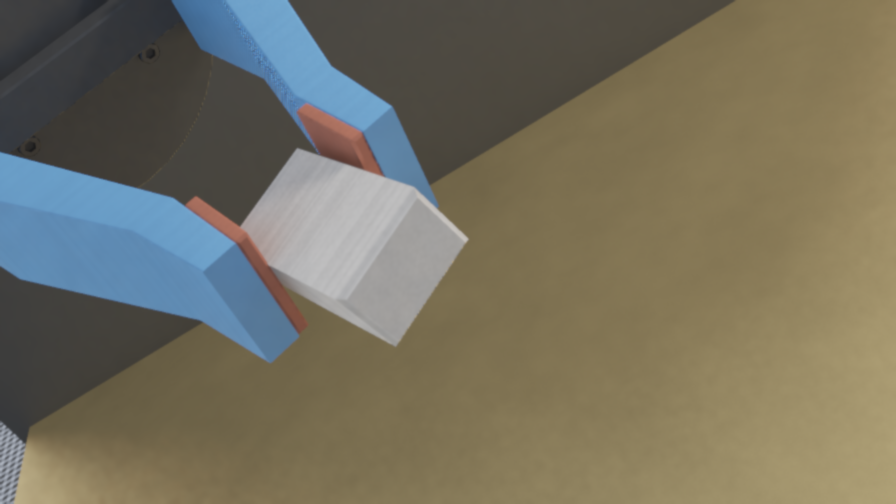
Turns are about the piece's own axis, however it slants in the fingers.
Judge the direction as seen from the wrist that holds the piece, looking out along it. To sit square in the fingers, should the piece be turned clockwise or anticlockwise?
anticlockwise
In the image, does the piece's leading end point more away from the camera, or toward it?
toward
